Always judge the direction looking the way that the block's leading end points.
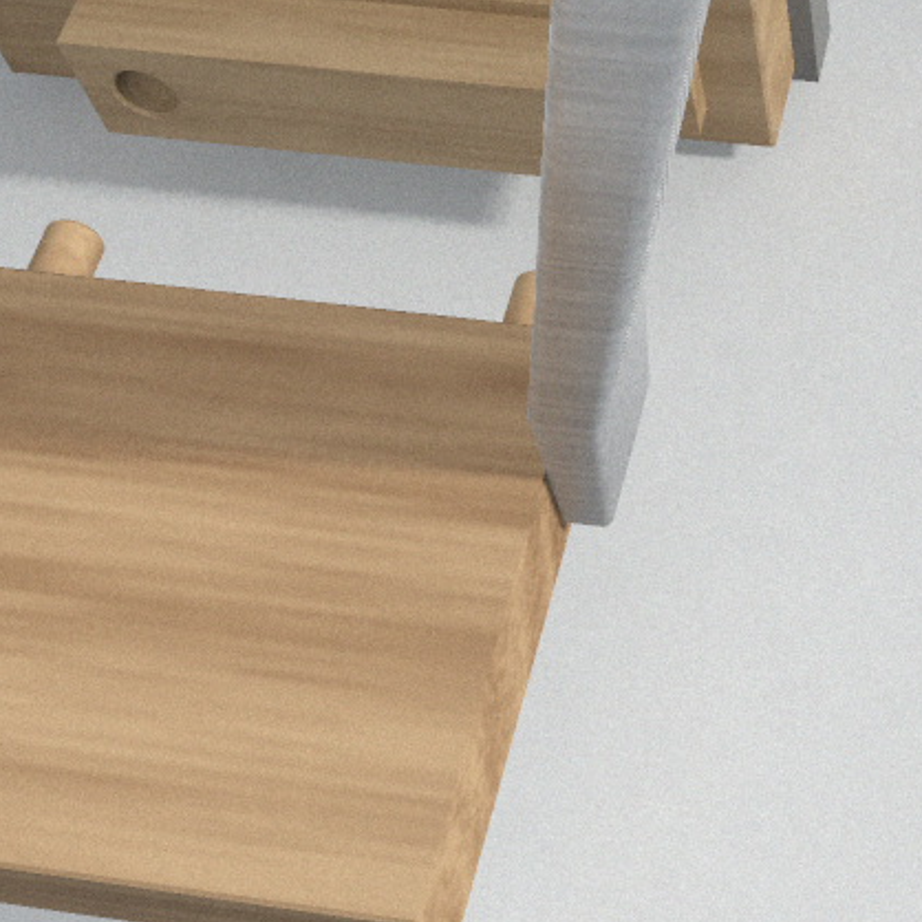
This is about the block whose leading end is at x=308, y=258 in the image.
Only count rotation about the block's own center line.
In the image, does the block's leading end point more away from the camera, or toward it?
away
